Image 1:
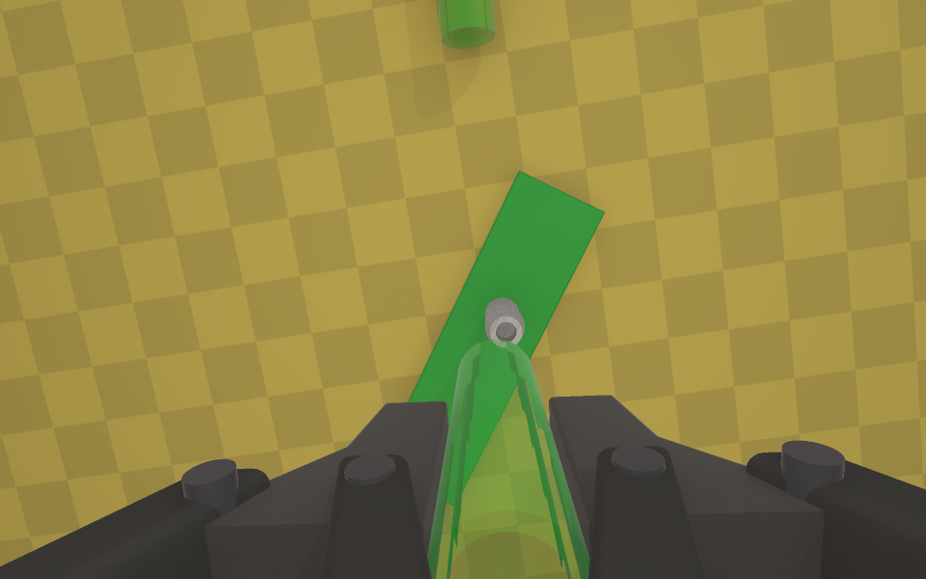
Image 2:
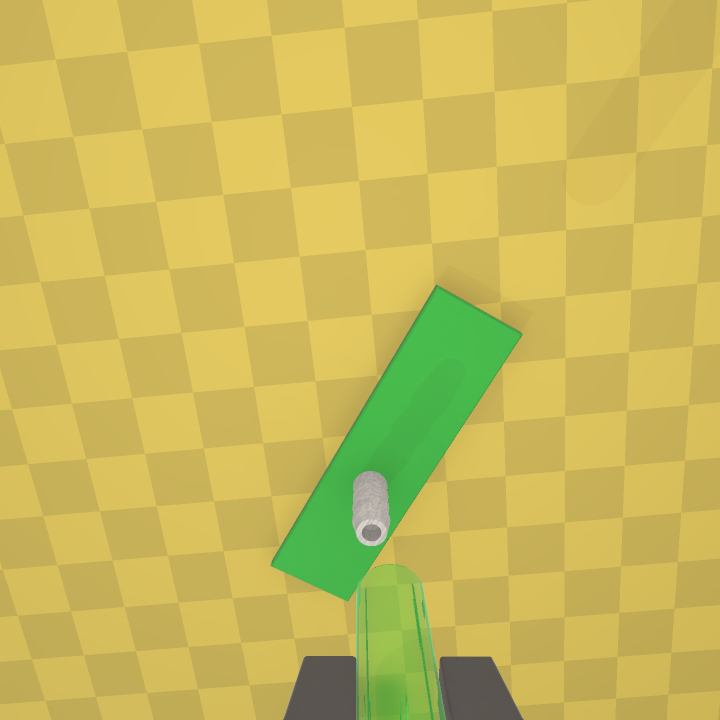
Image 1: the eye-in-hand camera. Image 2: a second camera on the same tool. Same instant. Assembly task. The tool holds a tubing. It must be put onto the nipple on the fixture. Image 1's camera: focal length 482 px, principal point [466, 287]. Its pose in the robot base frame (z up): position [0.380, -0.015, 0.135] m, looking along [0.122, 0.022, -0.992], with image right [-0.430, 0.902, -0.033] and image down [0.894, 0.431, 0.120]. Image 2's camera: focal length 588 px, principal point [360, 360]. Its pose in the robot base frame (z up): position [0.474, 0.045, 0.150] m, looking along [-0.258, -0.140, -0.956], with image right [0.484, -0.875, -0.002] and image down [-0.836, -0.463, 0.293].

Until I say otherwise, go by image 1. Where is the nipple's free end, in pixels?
[506, 332]
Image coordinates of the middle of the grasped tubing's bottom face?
[495, 375]
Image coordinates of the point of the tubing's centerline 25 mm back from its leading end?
[499, 436]
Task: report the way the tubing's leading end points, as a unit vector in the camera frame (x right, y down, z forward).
[0.04, -0.16, 0.99]
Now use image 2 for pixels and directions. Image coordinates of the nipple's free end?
[371, 532]
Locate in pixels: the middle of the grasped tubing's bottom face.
[389, 592]
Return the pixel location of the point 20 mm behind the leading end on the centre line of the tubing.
[395, 664]
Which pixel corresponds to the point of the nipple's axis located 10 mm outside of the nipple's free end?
[372, 556]
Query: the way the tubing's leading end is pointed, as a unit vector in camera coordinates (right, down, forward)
[-0.01, -0.26, 0.97]
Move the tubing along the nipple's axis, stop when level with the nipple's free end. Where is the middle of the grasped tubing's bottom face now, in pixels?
[385, 524]
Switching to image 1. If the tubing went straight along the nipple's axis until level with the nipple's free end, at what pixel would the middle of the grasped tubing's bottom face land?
[492, 343]
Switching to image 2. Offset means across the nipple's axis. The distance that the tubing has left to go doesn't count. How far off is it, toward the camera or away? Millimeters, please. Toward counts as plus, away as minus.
+2.3 mm
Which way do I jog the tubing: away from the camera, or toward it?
away
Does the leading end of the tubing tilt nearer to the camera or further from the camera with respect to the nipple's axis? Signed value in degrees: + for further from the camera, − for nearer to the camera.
2
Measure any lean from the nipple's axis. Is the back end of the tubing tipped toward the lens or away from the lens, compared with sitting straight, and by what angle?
Toward the lens, 2°
